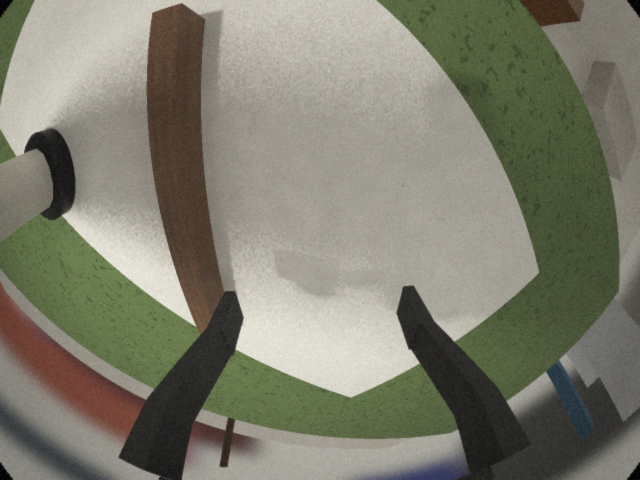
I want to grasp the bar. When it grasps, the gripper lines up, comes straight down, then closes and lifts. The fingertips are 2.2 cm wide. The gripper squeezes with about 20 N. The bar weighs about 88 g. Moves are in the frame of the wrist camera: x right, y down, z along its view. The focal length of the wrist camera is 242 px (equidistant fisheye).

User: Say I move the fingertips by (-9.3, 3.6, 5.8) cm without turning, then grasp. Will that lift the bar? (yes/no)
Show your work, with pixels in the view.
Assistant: Open fingertips: (172, 318) and (265, 324)
Their height above the table: 1.6 cm
Way in: clear.
The fingers overlap it by 1.6 cm from their tips.
Width at the pads: 2.0 cm
Once gripped, the pads press on it head-on.
Weight: about 88 g
Center of mass: (184, 204), 11.1 cm horizontally from the middle of where it's gripped
The pads can hold that.
Answer: yes
